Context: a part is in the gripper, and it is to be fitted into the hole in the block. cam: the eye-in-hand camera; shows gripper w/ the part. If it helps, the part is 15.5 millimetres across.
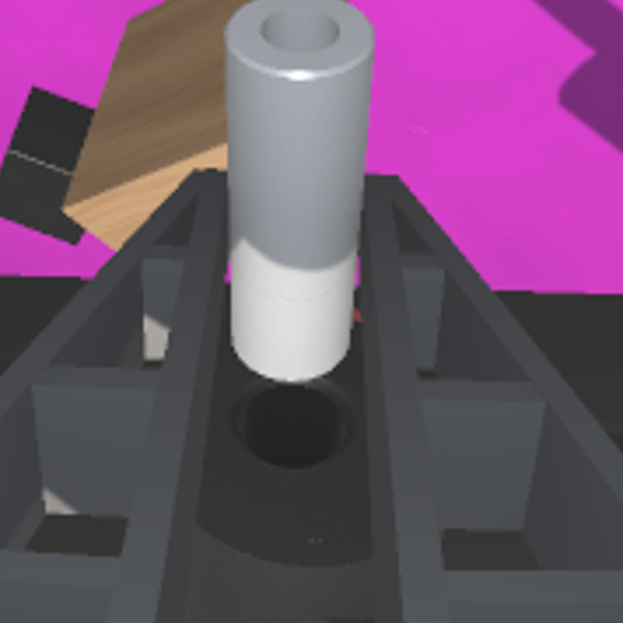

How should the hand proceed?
Shift the part 1.2 mm right and 4.9 mm to the far side. Then push it straight in.
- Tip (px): [290, 334]
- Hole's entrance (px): [293, 419]
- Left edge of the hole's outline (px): [240, 414]
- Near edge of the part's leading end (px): [287, 380]
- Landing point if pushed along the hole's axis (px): [282, 445]
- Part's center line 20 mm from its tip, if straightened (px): [298, 224]
